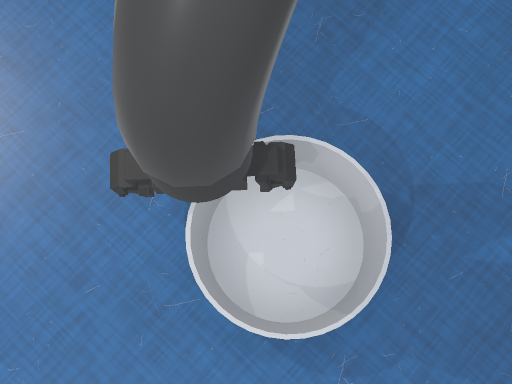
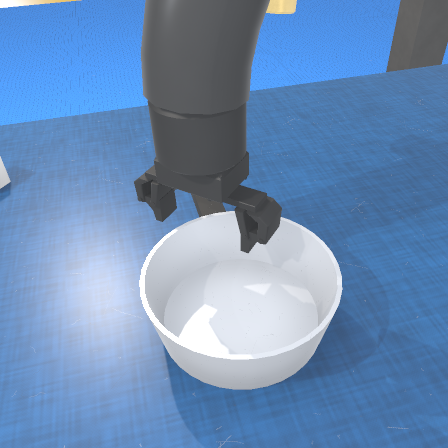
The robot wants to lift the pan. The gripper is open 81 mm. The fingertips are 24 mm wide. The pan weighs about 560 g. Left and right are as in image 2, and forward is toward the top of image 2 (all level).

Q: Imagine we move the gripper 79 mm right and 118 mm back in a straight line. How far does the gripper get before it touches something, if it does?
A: About 33 mm
